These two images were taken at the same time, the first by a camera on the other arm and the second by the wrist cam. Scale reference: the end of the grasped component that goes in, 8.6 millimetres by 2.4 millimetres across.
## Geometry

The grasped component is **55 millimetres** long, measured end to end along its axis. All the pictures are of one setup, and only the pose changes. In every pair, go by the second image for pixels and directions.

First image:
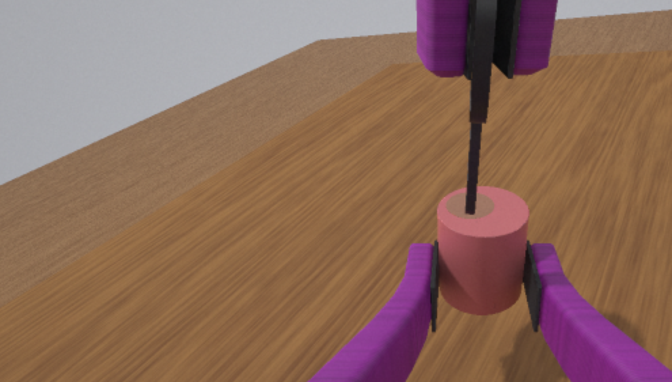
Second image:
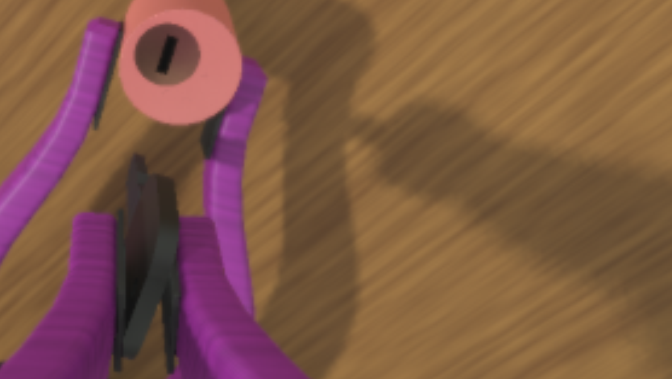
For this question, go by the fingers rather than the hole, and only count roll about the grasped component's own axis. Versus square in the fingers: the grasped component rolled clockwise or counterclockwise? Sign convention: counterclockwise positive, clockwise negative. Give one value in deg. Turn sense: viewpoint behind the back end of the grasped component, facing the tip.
-15
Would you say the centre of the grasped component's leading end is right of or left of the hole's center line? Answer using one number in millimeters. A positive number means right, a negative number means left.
-6
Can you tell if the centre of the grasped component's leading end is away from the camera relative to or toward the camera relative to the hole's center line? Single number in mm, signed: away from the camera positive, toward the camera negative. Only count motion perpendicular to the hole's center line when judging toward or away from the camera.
20
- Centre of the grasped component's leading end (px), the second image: (137,159)
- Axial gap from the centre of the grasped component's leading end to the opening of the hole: 12 mm

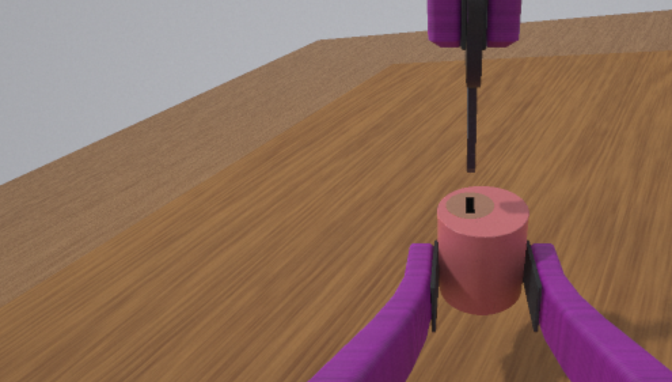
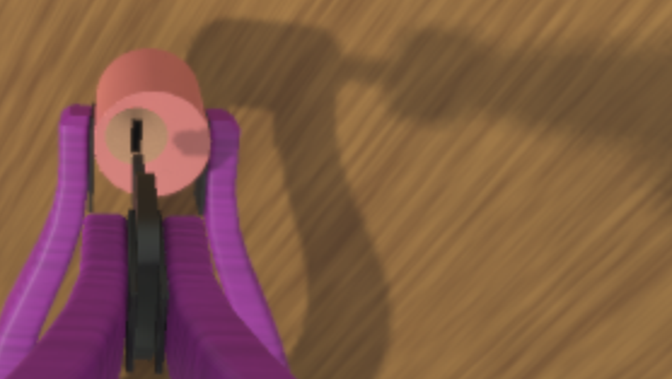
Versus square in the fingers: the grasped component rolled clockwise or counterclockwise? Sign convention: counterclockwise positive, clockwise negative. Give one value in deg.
0
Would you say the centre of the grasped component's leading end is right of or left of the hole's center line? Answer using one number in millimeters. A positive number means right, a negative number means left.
0
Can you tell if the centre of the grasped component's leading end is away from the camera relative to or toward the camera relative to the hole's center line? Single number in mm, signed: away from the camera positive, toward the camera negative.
0
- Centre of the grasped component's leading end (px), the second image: (137,159)
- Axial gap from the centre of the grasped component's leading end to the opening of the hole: 12 mm

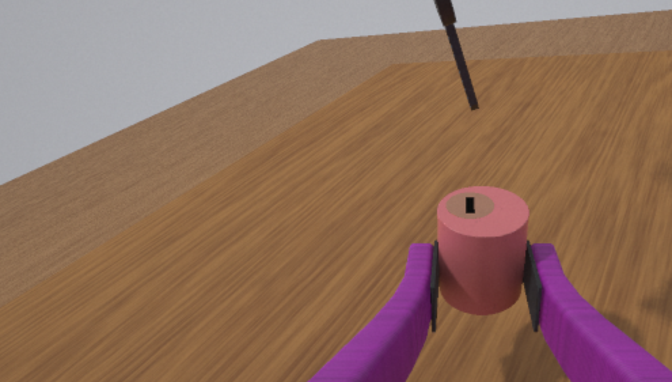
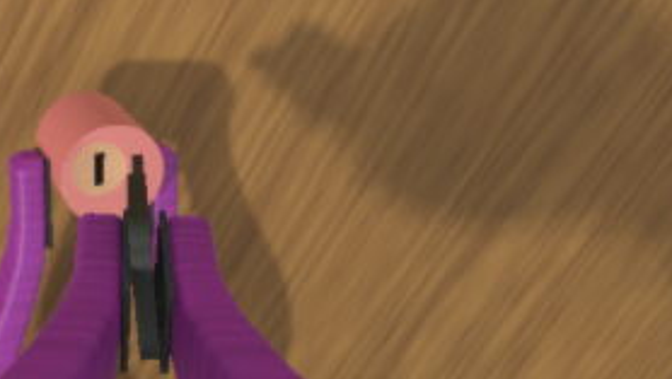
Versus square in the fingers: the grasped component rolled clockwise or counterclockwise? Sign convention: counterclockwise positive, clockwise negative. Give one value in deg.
7
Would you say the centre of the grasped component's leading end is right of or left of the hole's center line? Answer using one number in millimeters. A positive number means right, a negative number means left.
1
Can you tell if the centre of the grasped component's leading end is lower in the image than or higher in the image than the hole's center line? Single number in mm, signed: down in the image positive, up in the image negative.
-12
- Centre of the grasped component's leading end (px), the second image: (137,159)
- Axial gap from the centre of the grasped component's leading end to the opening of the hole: 26 mm

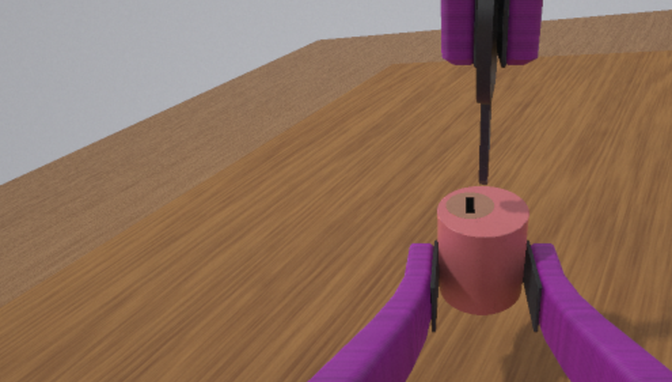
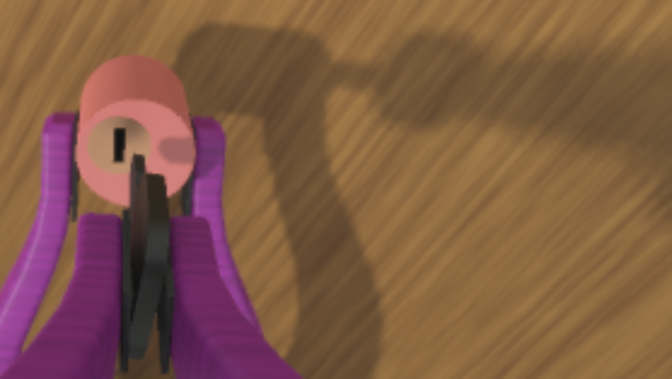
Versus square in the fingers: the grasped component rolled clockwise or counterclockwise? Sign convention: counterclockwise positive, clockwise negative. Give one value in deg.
-8
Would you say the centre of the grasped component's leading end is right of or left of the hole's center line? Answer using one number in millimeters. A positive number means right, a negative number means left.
4
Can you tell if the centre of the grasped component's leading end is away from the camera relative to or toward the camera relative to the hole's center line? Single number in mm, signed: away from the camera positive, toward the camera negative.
0
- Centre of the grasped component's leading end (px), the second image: (137,159)
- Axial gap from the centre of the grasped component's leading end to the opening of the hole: 8 mm

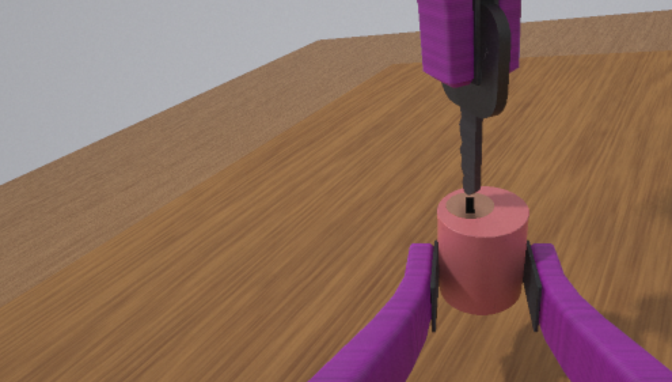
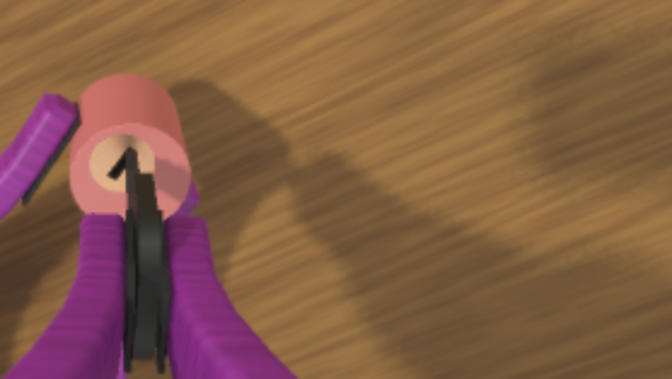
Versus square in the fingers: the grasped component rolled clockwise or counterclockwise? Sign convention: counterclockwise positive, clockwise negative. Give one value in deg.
0
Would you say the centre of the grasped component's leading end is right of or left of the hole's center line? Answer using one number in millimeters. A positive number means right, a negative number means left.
2
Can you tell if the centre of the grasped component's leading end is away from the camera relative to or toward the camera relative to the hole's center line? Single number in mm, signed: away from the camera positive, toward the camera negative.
-3
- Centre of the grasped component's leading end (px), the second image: (130,156)
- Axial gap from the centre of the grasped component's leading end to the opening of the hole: 2 mm
